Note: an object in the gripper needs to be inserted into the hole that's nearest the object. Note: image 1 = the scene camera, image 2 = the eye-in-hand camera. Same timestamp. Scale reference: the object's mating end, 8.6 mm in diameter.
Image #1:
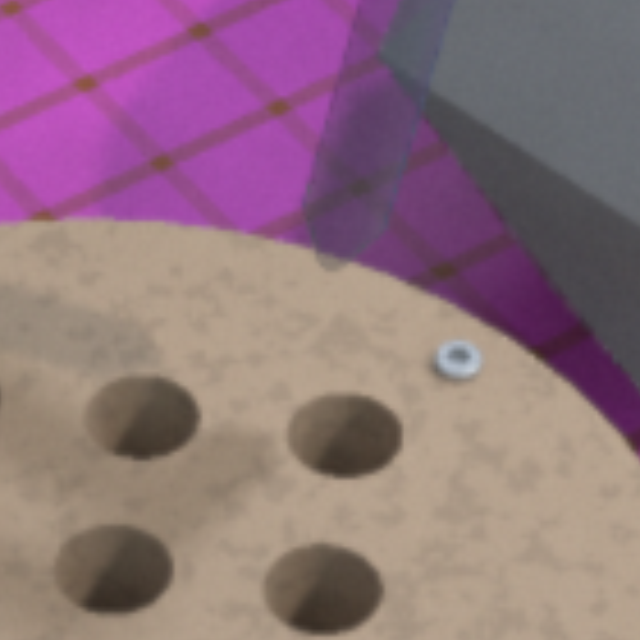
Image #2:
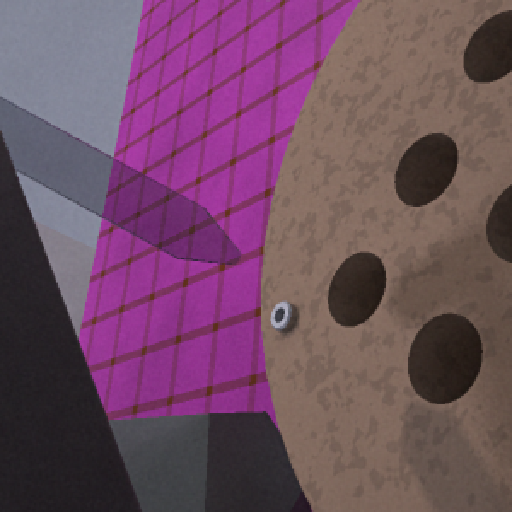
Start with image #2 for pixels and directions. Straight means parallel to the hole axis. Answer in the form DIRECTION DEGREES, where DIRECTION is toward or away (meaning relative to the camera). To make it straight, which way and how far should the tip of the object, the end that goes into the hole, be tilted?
away 10

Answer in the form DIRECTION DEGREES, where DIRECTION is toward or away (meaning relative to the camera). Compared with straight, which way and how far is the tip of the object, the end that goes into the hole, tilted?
toward 10

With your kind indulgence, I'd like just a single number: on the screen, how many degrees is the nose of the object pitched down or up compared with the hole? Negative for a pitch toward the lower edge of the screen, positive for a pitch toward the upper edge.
-3°

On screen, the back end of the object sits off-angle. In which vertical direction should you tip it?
Down

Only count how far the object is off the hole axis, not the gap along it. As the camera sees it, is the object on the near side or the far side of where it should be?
the near side

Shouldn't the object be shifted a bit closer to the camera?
No

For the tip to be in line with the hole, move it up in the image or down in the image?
Up

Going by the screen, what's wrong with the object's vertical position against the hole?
It's low
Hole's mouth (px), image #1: (344, 435)
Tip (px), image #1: (329, 264)
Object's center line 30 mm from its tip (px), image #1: (392, 48)
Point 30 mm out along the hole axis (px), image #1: (350, 221)
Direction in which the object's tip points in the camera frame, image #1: [-0.15, 0.66, 0.74]
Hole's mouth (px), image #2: (356, 288)
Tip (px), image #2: (237, 258)
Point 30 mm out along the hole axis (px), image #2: (188, 207)
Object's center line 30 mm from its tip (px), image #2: (55, 159)
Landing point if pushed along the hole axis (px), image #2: (353, 314)
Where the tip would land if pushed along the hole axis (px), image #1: (326, 409)

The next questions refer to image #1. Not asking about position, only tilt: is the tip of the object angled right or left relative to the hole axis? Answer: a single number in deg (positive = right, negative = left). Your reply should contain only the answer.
-10

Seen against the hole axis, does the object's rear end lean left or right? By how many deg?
Right, 10 degrees
